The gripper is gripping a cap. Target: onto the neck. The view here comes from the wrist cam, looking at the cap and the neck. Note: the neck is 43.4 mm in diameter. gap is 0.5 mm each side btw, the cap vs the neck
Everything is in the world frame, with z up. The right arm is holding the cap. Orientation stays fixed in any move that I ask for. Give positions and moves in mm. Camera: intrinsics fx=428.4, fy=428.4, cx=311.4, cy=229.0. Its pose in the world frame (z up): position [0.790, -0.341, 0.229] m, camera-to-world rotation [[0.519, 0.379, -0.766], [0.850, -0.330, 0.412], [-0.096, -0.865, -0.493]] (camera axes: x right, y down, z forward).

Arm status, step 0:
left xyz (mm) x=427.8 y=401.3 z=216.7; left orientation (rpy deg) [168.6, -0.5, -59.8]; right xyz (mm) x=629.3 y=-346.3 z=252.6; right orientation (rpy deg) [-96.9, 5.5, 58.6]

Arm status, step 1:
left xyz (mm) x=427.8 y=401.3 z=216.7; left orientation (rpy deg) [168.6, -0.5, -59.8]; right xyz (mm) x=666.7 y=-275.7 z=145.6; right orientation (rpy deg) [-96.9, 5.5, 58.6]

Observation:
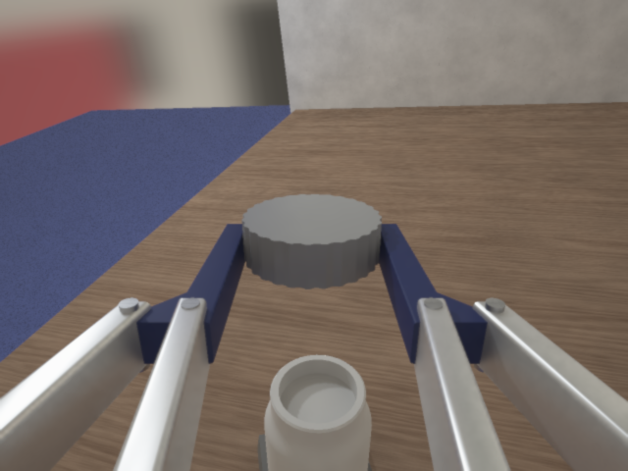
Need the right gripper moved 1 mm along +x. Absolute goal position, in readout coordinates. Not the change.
x=667.7 y=-275.7 z=145.6

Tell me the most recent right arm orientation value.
[-96.9, 5.5, 58.6]

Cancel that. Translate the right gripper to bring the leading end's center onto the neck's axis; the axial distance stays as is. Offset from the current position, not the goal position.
x=1.3 y=1.9 z=-0.2
